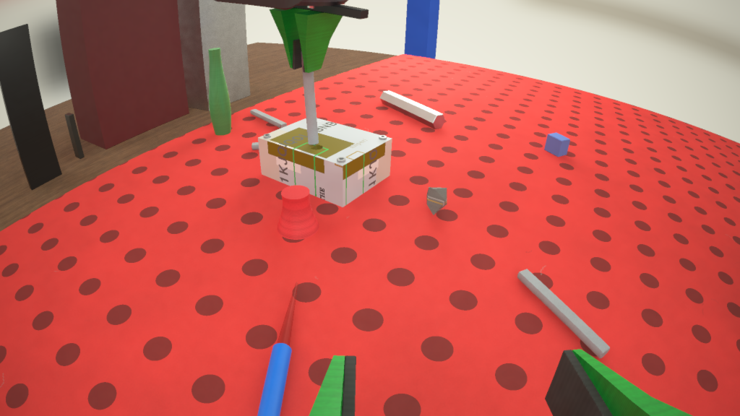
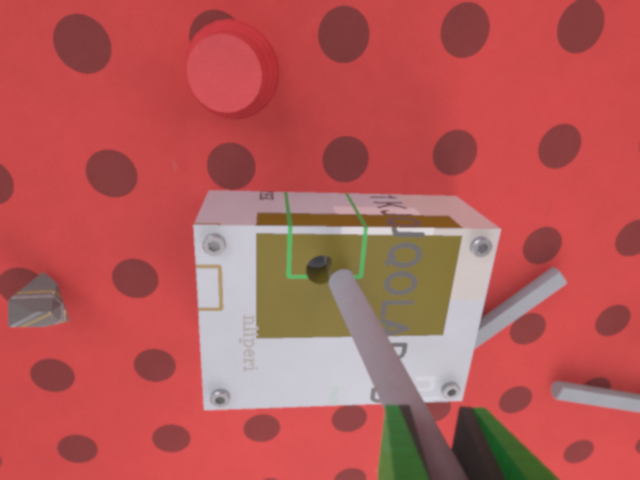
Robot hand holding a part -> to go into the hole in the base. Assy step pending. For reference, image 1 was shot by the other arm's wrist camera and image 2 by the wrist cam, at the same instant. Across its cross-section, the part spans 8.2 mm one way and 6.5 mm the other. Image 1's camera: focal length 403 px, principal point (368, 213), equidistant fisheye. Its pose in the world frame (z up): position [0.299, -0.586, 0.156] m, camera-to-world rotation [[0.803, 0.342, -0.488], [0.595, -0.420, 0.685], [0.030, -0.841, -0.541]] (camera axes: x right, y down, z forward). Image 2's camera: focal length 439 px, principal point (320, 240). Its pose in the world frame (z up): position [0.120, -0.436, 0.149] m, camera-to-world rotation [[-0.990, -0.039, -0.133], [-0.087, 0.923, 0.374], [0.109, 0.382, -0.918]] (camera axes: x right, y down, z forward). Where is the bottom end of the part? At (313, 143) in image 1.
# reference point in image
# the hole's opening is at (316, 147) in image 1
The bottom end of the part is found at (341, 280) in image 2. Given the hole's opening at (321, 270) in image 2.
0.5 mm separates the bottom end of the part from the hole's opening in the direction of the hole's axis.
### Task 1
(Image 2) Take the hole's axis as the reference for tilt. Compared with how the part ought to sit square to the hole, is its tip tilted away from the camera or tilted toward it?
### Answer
Toward it
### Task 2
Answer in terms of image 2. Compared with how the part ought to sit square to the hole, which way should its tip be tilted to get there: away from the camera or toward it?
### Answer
Away from the camera
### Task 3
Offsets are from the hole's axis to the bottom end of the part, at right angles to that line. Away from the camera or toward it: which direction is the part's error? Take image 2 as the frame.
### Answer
Away from the camera.
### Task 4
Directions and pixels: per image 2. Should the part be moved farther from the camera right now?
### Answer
No
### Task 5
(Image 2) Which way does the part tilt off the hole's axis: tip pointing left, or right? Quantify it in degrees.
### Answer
left, 5°
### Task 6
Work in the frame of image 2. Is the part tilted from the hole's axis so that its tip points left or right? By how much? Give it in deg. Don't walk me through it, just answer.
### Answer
left, 5°
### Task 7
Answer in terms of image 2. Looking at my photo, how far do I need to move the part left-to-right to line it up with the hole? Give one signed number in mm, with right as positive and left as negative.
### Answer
-4.9 mm
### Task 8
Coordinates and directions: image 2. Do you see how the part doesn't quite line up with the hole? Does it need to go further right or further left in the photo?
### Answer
It needs to go further left.
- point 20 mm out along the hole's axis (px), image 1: (316, 122)
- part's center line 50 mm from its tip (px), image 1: (308, 80)
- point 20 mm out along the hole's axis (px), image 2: (330, 305)
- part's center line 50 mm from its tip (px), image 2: (405, 406)
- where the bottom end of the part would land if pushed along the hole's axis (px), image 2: (341, 280)
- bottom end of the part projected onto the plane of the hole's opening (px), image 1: (313, 143)
